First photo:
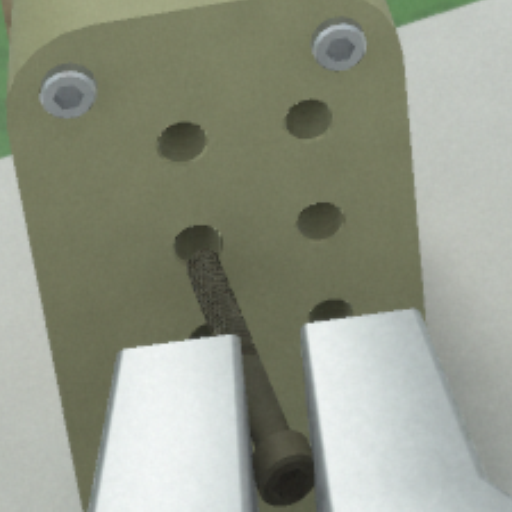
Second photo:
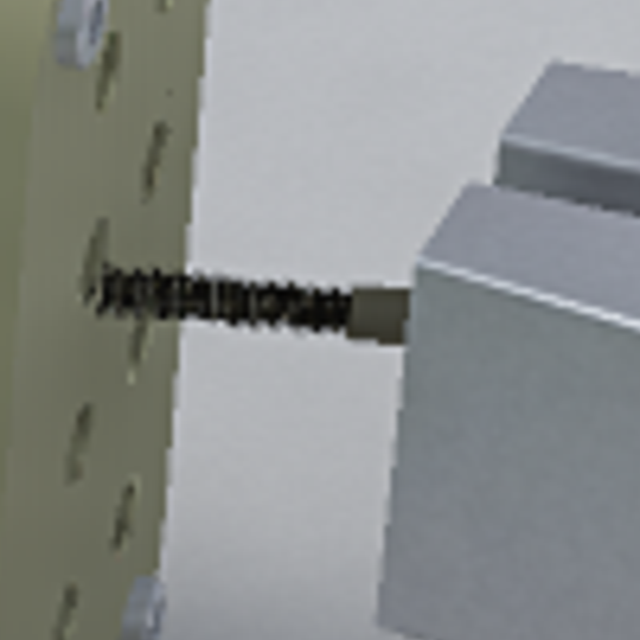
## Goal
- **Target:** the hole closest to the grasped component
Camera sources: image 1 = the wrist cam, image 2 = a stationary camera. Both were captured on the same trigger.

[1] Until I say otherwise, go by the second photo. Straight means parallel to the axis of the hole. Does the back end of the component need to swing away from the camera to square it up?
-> No

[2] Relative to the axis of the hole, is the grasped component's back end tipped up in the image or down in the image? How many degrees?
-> 5 degrees up

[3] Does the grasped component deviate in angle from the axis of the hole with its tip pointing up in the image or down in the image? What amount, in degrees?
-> 5 degrees down

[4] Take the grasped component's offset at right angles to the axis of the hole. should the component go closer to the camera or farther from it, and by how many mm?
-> closer to the camera, 0.9 mm

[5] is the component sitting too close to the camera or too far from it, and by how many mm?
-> too far from the camera, 0.9 mm
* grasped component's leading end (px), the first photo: [201, 262]
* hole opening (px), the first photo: [197, 246]
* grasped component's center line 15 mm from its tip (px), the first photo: [253, 391]
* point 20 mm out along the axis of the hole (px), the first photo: [219, 435]
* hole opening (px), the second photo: [93, 262]
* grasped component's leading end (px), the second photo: [100, 288]
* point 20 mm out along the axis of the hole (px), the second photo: [479, 336]
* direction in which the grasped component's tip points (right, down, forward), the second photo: [-0.98, -0.12, 0.18]
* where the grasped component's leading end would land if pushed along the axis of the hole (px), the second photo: [92, 286]
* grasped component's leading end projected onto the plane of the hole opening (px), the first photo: [201, 259]
